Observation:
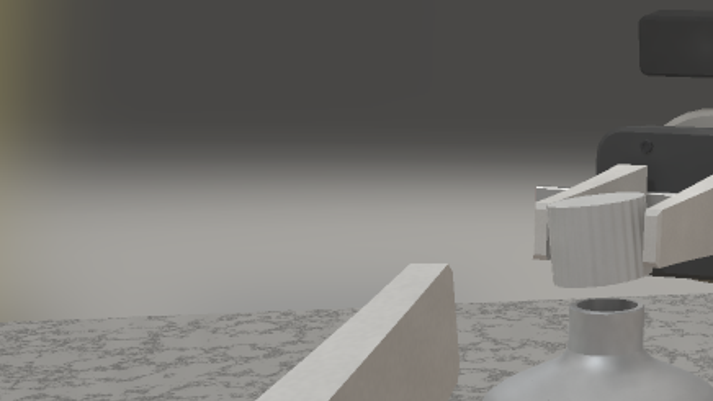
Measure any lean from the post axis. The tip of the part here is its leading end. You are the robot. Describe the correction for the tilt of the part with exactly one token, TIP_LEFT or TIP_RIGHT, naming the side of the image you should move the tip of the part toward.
TIP_LEFT
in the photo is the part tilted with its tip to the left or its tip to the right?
right
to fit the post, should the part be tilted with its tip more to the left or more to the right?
left
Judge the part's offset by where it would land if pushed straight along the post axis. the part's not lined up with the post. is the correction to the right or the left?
to the right
